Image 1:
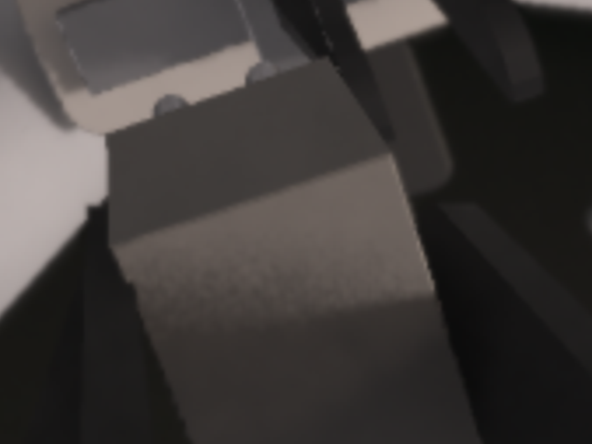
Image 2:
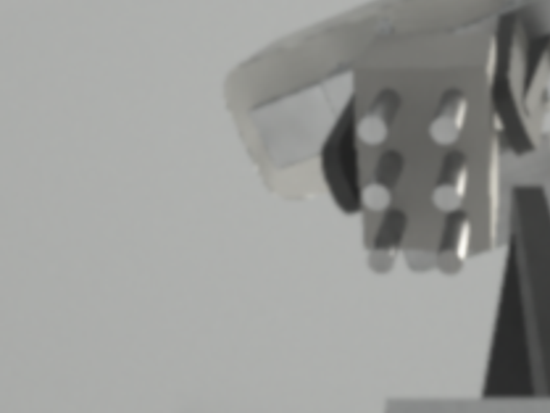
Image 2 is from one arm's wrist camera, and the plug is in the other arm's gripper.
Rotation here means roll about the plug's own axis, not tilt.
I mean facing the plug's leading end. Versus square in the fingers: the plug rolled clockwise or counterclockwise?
Clockwise

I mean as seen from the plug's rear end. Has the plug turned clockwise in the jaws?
No
